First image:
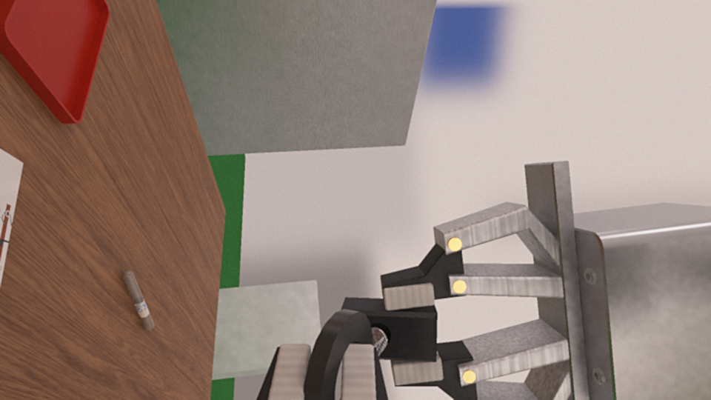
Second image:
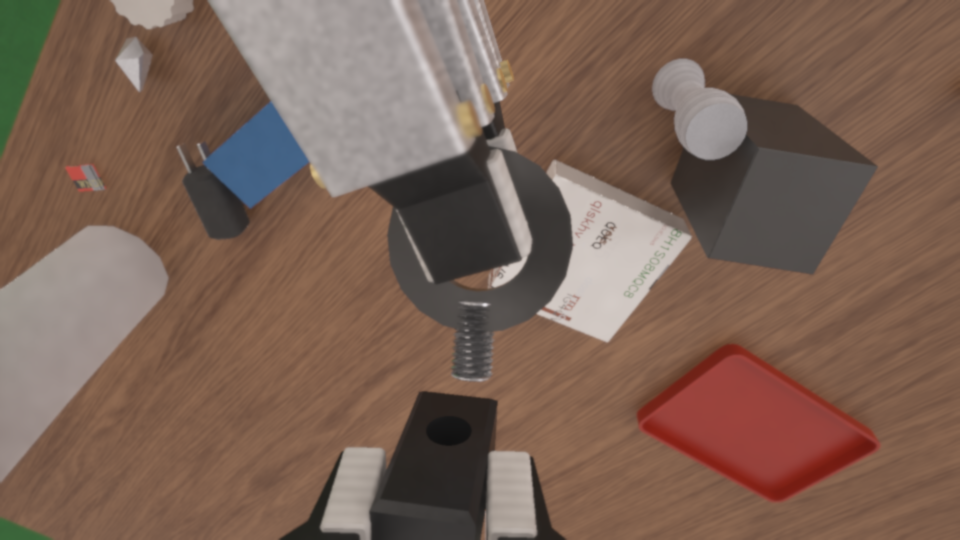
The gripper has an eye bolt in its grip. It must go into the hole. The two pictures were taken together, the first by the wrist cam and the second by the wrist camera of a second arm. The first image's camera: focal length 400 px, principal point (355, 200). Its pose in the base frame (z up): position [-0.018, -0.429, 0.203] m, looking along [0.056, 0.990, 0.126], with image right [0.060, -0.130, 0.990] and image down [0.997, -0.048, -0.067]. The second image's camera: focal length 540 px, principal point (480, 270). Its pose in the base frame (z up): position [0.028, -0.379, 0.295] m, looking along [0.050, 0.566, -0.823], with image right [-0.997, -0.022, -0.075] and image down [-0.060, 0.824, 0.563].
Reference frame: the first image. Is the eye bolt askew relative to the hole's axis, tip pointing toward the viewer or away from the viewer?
Toward

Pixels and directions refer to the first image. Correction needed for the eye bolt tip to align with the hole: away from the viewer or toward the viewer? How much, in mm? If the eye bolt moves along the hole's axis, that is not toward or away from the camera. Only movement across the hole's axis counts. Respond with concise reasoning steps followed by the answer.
The first image: tip at (376, 339), hole at (378, 335)
The second image: tip at (471, 376), hole at (448, 430)
Let g be the gap along the axis, d the offset away from the first image's camera, and s the offset to the right in the first image
s ≈ -0.6 mm
In the first image it looks 1.2 mm out along the axis: 0.38 g + 0.93 d + 0.01 s = 1.2
In the second image it looks 9.8 mm out along the axis: 0.78 g + 0.15 d - 0.61 s = 9.8
Solving: g = 12.9 mm, d = -4.0 mm
Answer: 4.0 mm away
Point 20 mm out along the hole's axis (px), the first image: (376, 361)
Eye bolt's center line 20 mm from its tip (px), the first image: (351, 367)
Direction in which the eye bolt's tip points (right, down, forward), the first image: [0.39, -0.07, 0.92]
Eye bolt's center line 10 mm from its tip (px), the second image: (474, 323)
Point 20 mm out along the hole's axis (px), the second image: (450, 341)
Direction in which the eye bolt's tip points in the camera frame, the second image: [-0.07, 1.00, 0.07]
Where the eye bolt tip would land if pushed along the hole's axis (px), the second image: (469, 431)
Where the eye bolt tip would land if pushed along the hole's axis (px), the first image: (377, 324)

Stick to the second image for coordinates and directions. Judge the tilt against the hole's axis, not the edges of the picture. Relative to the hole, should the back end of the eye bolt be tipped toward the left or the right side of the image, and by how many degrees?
Toward the left side, 2 degrees

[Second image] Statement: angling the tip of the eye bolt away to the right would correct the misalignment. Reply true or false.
true
